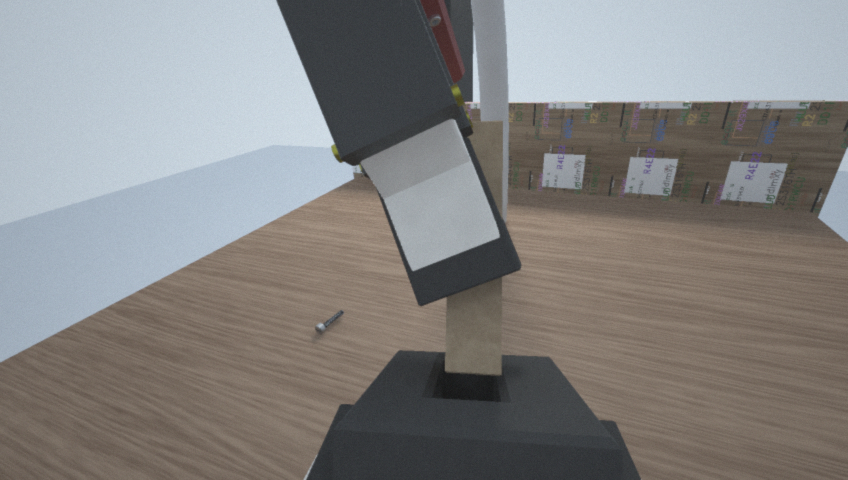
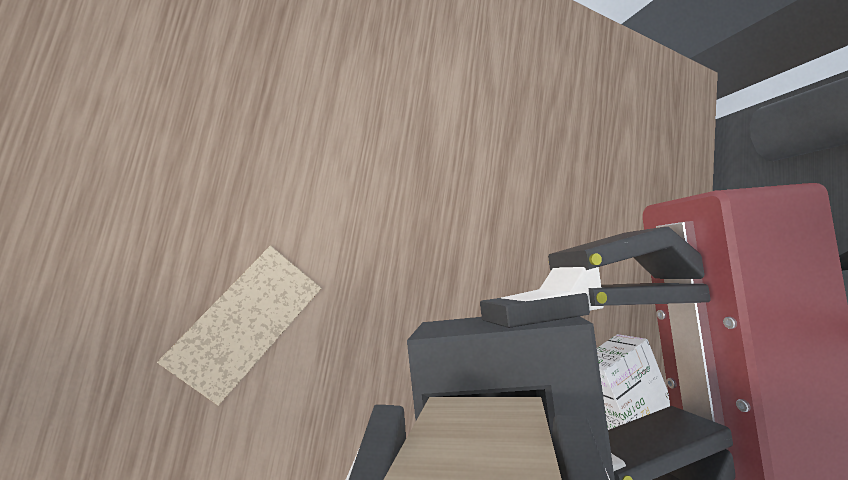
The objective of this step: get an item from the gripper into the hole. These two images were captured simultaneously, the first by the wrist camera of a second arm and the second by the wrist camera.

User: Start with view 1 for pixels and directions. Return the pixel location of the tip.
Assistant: (475, 360)
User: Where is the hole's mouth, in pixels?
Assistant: (467, 372)
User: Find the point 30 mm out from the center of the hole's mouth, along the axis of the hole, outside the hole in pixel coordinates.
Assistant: (468, 273)
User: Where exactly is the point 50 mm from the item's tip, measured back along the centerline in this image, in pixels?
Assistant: (477, 198)
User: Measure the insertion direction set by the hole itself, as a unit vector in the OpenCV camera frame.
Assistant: [-0.01, 1.00, -0.04]
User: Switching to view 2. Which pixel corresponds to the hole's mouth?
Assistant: (488, 421)
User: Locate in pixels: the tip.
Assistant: (485, 418)
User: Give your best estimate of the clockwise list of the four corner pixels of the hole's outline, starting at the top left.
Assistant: (427, 399), (545, 391), (552, 444), (433, 450)
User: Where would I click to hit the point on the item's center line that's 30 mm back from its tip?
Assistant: (479, 463)
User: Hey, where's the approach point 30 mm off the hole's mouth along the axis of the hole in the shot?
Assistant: (492, 466)
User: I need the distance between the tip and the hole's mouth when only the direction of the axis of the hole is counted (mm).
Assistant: 3.5 mm
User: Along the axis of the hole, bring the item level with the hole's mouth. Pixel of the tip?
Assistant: (485, 414)
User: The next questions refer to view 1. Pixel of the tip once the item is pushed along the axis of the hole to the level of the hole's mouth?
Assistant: (475, 372)
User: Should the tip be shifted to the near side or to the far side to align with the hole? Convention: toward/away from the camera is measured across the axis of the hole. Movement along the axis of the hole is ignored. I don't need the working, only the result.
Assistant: Near side
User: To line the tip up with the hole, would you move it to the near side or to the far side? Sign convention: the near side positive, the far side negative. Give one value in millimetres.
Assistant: 1.0
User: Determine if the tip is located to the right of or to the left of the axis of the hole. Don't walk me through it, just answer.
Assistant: Right
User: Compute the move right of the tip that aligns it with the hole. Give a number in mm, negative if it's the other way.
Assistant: -2.5
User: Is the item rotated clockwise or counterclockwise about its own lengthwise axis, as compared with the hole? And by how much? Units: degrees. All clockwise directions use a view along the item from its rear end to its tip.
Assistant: Clockwise, 2°
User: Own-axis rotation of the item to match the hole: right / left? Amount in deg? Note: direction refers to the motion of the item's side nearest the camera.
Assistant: Right, 2°
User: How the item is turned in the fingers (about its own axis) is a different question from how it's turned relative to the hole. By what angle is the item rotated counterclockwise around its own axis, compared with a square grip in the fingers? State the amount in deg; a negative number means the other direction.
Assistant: 5
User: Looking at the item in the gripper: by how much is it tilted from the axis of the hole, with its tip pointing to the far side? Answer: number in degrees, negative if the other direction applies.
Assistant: -4
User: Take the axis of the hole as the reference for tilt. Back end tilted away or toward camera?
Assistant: away
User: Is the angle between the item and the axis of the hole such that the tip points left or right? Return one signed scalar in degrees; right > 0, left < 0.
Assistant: 0
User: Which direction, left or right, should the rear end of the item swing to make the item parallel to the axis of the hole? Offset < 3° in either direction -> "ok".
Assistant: ok
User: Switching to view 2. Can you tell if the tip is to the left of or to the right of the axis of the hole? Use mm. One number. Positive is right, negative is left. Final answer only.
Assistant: -1.1
